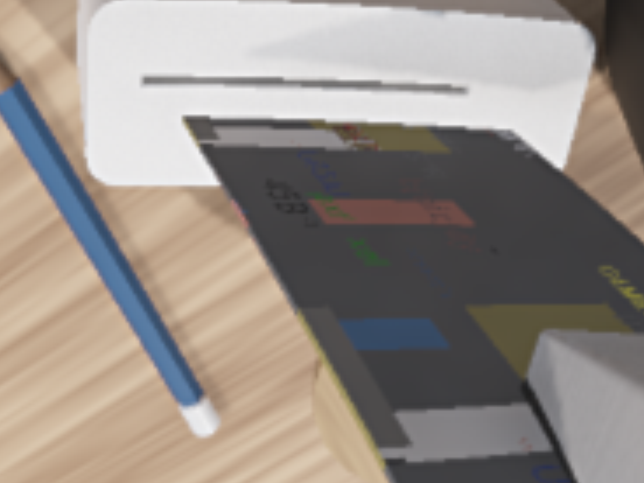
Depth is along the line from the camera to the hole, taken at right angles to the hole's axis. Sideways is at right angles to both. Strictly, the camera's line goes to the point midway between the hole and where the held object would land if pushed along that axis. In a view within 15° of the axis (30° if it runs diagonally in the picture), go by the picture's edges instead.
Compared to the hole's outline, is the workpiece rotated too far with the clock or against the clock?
with
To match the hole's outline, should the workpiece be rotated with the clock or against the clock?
against
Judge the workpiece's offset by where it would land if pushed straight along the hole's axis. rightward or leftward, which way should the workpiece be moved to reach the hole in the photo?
leftward
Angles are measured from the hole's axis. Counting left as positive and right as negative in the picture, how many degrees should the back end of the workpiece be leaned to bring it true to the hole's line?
7.7°
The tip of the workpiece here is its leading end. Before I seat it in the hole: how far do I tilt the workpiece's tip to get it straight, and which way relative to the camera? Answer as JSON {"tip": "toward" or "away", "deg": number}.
{"tip": "toward", "deg": 2.1}
